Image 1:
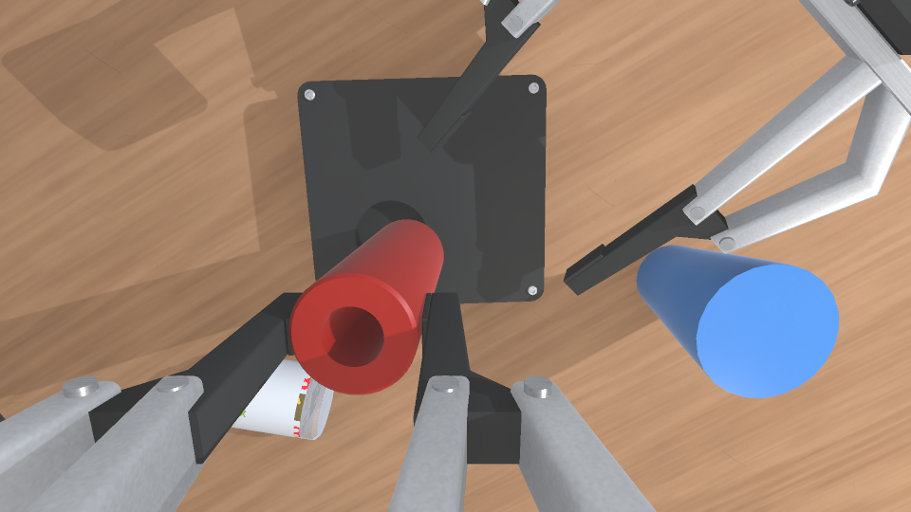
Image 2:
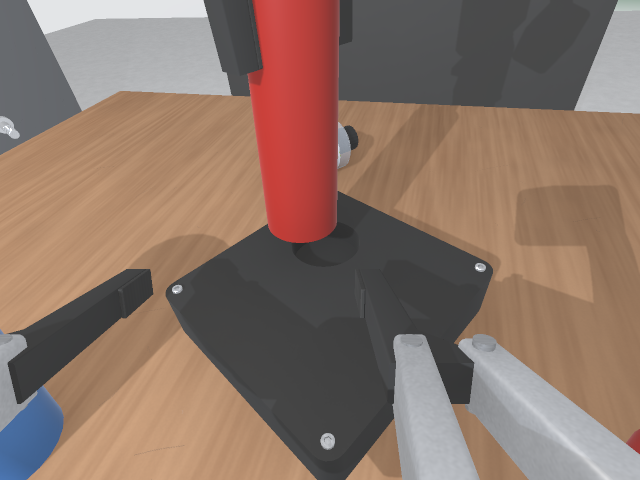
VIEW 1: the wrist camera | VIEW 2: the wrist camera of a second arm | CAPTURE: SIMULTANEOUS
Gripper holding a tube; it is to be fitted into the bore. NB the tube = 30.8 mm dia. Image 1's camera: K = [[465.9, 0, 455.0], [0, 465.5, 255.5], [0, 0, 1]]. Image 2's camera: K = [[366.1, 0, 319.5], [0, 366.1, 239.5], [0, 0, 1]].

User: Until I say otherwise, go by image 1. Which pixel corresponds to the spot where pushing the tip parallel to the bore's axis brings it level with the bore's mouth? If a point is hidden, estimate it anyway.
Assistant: x=410, y=248

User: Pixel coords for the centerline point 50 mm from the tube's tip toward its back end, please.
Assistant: x=384, y=289

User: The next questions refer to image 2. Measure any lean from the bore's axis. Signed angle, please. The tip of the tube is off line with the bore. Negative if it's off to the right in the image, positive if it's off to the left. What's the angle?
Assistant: 3°

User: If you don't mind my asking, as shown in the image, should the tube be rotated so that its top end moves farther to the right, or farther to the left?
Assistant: Its top end should move 3° farther to the left.

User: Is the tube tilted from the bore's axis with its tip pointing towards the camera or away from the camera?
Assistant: Towards

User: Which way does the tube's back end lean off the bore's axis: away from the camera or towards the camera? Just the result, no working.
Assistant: Away

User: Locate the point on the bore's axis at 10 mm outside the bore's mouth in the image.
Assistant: x=324, y=225

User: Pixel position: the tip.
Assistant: x=302, y=221

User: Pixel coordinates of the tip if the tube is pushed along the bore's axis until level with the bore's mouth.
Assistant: x=305, y=245

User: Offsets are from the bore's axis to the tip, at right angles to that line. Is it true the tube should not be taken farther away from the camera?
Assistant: No

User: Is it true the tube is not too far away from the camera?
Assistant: Yes

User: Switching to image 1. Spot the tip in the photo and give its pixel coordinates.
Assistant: x=407, y=255

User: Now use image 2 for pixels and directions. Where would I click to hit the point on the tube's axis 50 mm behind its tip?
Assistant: x=295, y=108

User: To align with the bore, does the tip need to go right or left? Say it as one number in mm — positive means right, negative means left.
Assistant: 9.6

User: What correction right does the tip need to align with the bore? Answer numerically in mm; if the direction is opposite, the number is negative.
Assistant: 9.6

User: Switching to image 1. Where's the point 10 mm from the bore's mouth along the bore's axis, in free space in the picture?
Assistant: x=389, y=241

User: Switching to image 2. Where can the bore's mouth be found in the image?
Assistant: x=325, y=242

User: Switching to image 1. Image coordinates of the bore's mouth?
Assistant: x=391, y=237

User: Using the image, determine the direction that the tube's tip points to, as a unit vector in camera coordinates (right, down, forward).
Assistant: [0.04, -0.22, 0.98]

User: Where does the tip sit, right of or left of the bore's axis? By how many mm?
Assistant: Right, 8.2 mm

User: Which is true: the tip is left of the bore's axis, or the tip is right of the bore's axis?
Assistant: Right
